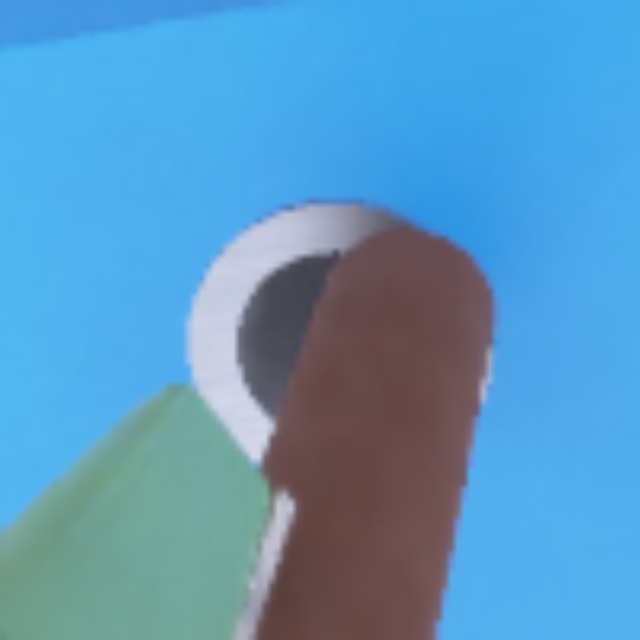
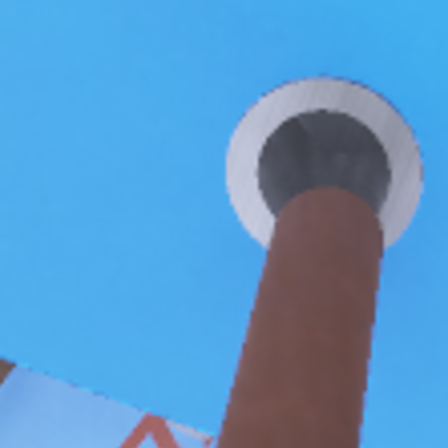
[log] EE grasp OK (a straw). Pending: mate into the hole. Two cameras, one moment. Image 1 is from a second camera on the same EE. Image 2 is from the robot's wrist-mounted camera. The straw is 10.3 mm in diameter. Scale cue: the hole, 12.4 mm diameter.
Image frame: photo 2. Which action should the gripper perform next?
Swing the straw's back end 2 deg to the left, pivoting on its leading end. Shift the straw 0.2 cm to the left and 0.5 cm nearer to the camera. Then slide it straight in.
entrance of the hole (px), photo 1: (339, 349)
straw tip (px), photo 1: (407, 313)
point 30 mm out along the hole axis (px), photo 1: (273, 551)
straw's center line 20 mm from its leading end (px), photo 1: (377, 423)
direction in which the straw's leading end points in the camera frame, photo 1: [0.03, -0.30, 0.95]
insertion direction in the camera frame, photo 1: [0.04, -0.34, 0.94]
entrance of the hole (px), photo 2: (323, 175)
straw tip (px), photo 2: (328, 240)
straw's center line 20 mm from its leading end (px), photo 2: (312, 321)
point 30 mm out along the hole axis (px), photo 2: (287, 279)
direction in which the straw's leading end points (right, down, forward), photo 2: [0.01, -0.36, 0.93]
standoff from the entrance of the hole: 0.3 cm
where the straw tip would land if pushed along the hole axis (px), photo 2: (330, 231)
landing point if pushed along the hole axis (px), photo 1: (412, 298)
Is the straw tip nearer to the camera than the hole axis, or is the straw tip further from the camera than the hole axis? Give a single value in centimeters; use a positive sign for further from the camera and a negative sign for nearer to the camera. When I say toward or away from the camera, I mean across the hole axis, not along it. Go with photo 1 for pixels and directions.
-0.4
